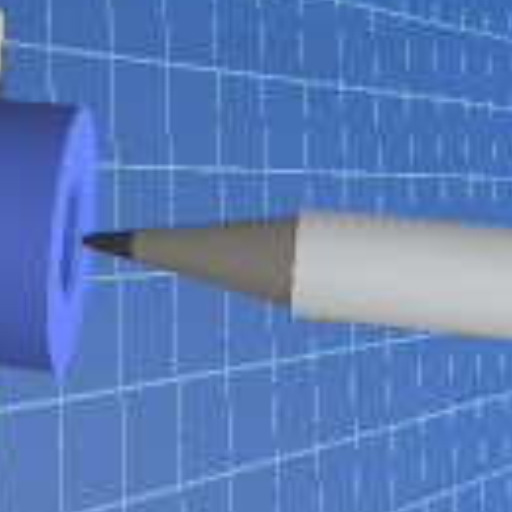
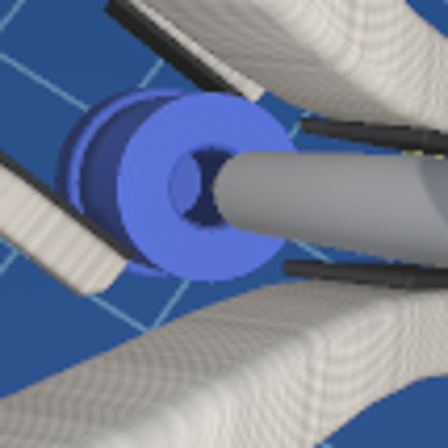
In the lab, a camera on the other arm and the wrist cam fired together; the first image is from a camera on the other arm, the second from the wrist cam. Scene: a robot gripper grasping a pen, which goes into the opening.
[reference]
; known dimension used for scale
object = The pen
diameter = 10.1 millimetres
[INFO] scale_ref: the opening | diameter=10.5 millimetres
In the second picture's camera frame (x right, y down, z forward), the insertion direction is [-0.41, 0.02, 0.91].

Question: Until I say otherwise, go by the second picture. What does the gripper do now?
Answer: It's lined up and straight, so slide it straight in.
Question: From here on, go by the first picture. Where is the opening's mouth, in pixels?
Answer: (73,238)
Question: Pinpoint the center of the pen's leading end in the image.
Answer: (81,239)
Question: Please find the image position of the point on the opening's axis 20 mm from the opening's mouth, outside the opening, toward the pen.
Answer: (287,260)
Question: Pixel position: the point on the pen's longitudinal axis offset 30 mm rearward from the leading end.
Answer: (408,272)
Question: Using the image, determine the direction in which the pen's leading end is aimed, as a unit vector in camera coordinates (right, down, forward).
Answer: [-0.98, -0.08, 0.20]
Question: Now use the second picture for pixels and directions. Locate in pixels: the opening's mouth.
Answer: (212,186)
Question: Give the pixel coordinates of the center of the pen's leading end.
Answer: (213,187)
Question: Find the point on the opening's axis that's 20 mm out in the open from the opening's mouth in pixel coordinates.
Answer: (252,191)
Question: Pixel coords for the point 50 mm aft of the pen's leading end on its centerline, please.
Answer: (331,199)
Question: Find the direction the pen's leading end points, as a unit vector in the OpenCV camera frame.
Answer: [-0.41, 0.02, 0.91]
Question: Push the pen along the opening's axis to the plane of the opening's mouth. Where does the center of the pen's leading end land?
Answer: (212,186)
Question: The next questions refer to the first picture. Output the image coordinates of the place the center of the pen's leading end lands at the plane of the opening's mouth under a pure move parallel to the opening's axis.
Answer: (73,238)
